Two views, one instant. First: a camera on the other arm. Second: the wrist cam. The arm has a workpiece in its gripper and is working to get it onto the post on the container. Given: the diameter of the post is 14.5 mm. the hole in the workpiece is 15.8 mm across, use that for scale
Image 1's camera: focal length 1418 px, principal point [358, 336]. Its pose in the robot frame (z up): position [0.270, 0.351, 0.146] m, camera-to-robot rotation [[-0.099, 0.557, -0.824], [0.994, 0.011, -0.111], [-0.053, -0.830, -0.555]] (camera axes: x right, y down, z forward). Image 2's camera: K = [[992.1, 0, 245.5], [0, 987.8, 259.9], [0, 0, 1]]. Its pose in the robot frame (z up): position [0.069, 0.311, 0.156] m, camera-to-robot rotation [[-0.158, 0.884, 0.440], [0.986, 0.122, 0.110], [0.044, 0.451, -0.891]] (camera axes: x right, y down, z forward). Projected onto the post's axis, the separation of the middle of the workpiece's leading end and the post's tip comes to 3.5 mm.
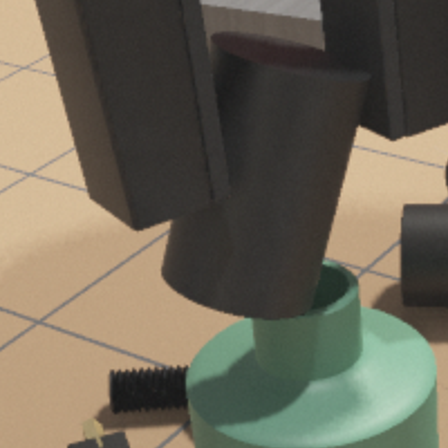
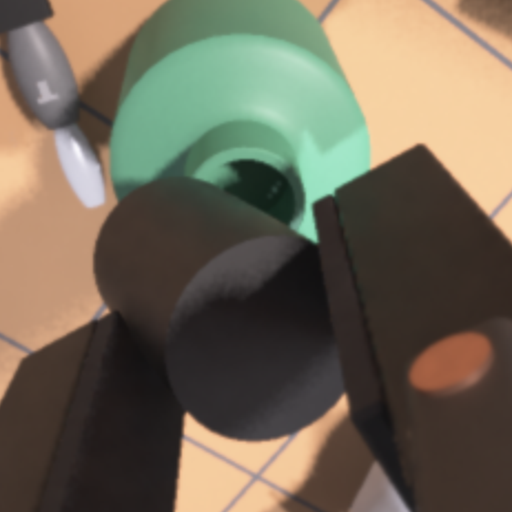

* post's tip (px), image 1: [303, 286]
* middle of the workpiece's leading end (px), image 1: [236, 288]
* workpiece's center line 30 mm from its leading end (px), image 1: [291, 56]
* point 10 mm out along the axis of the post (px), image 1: [297, 219]
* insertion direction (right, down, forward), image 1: [0.05, 0.83, 0.56]
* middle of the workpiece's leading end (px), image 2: [175, 258]
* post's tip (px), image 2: [245, 205]
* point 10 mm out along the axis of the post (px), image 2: [249, 242]
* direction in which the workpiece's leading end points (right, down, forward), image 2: [-0.35, -0.25, 0.90]
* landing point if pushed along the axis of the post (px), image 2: [175, 244]
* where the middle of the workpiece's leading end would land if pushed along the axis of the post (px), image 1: [239, 311]
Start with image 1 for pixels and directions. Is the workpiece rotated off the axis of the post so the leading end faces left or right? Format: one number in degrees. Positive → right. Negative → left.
-18
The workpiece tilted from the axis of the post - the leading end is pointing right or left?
left
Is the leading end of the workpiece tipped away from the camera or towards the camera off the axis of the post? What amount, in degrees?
towards, 10°
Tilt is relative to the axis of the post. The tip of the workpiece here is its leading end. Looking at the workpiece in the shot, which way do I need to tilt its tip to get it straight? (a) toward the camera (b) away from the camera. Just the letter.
b
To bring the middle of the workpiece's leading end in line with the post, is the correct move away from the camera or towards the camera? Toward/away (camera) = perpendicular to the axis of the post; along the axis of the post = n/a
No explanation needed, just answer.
away
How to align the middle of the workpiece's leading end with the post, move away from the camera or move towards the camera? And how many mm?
away, 5 mm
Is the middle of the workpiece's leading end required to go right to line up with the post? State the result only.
yes
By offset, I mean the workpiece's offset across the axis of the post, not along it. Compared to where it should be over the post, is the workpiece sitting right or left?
left
